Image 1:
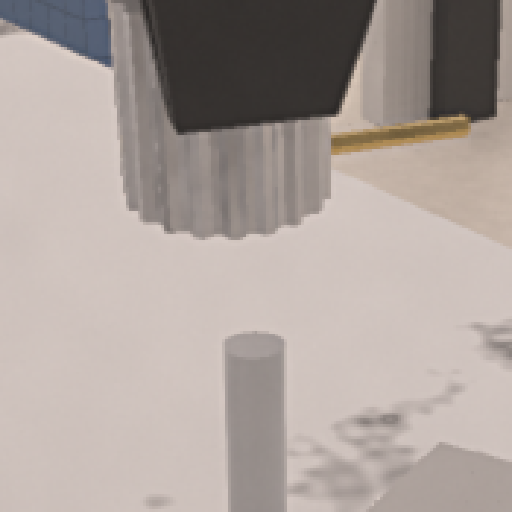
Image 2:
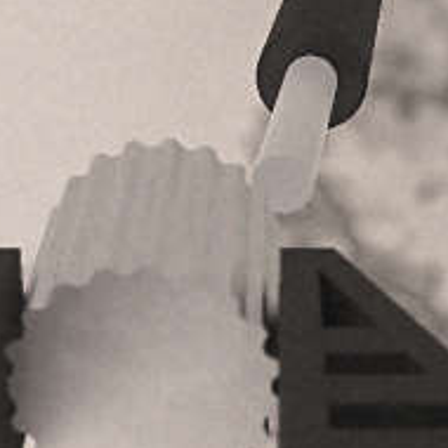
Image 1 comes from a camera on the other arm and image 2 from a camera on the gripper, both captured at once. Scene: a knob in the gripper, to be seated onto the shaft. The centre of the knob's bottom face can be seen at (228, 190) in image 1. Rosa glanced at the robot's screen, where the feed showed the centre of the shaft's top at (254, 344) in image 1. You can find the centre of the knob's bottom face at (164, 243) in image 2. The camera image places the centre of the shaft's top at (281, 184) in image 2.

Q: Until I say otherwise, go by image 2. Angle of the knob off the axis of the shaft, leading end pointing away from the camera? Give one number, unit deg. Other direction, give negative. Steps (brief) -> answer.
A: If it were straight, the knob would be seen about 30° from end-on
It's seen about 30° from end-on
Its rear end leans 30 - 30 = 0°
Answer: 0
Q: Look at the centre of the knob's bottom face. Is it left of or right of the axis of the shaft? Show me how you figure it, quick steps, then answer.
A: Leading end at (164, 243), shaft at (281, 184)
Gap along the axis ≈ 13.2 mm
Pushed straight on, it lands at (191, 181)
Its miss has a component of 85.3 px left
Scale that way ≈ 10.23 px/mm
Offset = 85.3 / 10.23 = 8.3 mm
Answer: left
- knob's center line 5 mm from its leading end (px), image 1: (226, 145)
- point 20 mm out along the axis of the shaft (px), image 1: (250, 153)
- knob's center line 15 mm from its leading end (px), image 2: (149, 339)
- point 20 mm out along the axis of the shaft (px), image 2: (253, 284)
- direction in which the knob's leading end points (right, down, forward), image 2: [0.00, -0.35, 0.94]
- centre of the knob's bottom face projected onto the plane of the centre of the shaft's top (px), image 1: (231, 309)
